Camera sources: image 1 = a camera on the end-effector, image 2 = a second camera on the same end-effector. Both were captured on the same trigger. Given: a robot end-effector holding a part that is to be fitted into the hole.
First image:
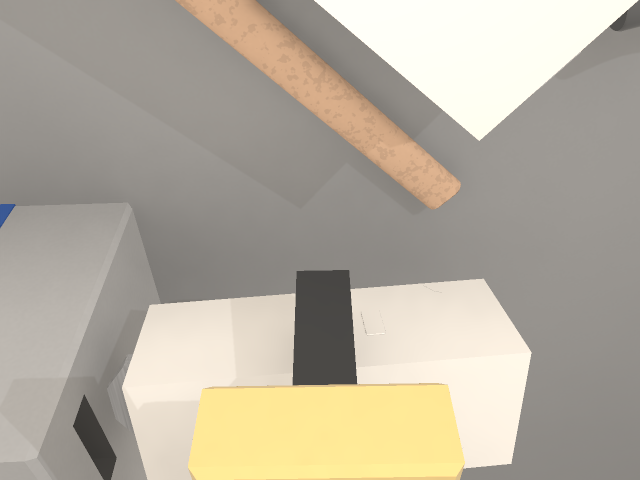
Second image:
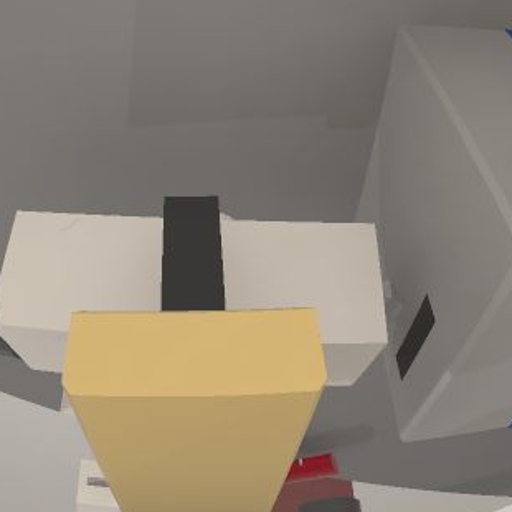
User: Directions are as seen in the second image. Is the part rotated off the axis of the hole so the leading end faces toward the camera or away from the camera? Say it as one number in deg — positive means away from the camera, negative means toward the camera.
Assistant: -2
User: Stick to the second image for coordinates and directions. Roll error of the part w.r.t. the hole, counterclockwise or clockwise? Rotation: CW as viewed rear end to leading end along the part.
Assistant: Clockwise
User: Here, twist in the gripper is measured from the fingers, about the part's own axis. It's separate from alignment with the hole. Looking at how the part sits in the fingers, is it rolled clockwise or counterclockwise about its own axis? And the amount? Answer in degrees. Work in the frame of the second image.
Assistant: 12 deg clockwise
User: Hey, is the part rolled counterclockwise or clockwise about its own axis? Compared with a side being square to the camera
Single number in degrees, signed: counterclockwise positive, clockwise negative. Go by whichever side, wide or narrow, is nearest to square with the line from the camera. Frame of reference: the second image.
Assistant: +23
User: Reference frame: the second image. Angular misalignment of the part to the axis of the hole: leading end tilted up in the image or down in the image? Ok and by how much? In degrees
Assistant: 3 deg down
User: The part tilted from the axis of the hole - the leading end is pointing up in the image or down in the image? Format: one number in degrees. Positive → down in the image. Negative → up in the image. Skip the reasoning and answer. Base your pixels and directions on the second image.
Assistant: +3
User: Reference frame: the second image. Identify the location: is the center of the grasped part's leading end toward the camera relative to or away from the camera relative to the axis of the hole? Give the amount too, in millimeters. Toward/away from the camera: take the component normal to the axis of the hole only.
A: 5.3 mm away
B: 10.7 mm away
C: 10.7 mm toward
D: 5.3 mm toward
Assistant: A
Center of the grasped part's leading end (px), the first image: (112, 401)
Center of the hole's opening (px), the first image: (96, 443)
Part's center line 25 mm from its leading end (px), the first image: (240, 390)
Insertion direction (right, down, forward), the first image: [-1.00, 0.03, -0.01]
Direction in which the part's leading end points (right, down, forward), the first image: [-1.00, 0.07, -0.05]
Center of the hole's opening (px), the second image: (413, 340)
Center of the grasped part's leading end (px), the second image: (398, 309)
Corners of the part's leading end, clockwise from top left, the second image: (404, 298), (405, 305), (393, 320), (393, 314)
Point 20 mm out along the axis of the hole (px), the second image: (314, 346)
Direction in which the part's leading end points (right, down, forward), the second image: [1.00, 0.03, -0.07]
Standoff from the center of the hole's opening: 1.0 mm
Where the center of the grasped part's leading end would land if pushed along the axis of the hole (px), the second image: (403, 309)
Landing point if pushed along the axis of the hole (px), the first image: (107, 401)
